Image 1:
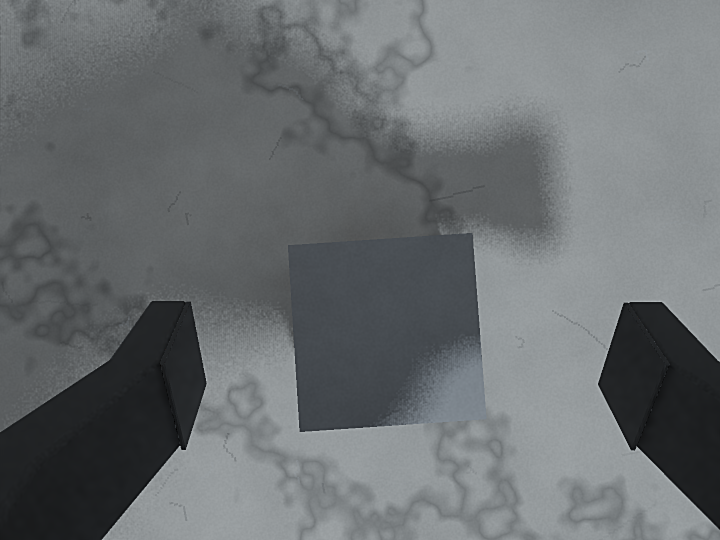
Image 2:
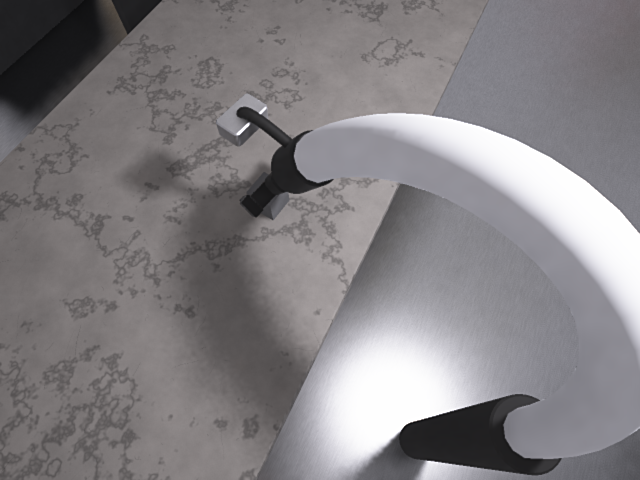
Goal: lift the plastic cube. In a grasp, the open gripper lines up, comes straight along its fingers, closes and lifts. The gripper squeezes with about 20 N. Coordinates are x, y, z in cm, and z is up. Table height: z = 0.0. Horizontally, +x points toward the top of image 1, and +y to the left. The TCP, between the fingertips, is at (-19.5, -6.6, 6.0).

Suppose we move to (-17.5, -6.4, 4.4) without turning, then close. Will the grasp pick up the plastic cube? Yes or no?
Yes

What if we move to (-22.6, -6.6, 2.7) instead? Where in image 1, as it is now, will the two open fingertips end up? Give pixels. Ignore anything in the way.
(233, 448) and (556, 448)

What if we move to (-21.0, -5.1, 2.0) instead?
(185, 385) and (493, 385)

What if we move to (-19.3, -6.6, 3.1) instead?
(230, 328) and (560, 328)

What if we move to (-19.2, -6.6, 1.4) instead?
(243, 318) and (539, 319)

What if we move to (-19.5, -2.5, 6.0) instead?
(4, 344) and (416, 345)

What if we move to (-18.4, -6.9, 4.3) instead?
(231, 290) and (588, 291)
